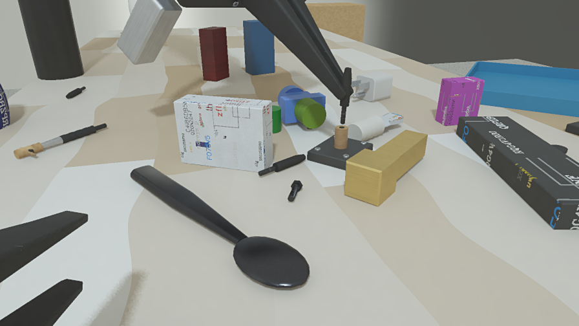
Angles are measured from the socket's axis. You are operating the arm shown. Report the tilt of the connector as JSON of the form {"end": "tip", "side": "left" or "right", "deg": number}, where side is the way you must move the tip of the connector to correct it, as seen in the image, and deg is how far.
{"end": "tip", "side": "right", "deg": 2}

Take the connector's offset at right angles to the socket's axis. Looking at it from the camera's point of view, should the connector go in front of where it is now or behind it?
front

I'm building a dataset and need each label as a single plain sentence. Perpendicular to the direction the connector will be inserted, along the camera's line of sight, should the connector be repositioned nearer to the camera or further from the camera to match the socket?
It should be repositioned nearer to the camera.
